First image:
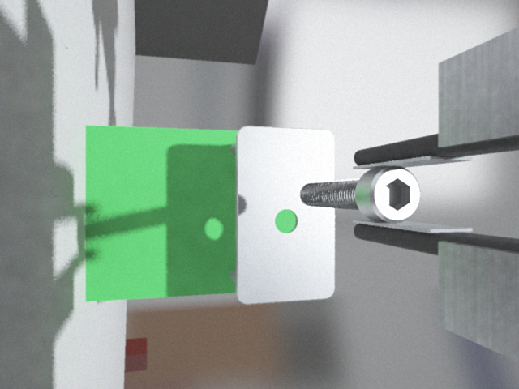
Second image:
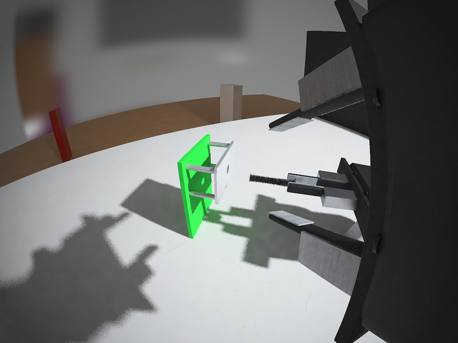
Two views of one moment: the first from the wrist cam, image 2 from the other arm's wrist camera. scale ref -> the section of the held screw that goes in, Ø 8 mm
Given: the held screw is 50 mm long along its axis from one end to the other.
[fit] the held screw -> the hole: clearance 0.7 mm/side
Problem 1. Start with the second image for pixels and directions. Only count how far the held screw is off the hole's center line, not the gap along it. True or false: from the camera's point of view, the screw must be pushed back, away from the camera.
True
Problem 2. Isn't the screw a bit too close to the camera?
Yes
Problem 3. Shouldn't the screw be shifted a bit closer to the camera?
No
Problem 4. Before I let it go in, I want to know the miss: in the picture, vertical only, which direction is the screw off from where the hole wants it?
Down
